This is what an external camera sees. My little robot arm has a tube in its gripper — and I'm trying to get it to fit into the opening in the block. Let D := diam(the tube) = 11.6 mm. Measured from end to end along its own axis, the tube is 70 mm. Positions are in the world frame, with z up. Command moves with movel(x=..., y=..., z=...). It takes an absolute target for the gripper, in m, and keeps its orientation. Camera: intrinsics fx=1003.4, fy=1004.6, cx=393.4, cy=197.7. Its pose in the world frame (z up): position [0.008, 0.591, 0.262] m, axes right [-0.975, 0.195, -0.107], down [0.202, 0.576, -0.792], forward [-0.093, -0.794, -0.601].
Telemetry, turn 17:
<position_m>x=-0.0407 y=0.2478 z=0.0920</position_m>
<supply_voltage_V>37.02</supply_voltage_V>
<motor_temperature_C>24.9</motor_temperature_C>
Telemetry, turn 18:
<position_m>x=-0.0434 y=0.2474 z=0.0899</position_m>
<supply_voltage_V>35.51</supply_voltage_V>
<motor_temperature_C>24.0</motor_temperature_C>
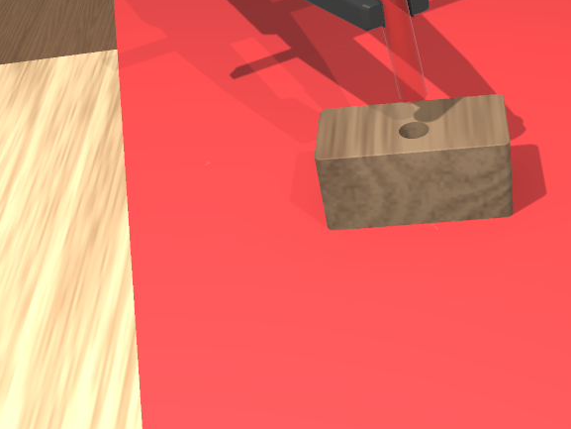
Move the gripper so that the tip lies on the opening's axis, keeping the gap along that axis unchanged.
movel(x=-0.0409, y=0.2533, z=0.0899)

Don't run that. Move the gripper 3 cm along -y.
movel(x=-0.0434, y=0.2174, z=0.0899)

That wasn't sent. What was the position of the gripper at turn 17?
x=-0.0407 y=0.2478 z=0.0920
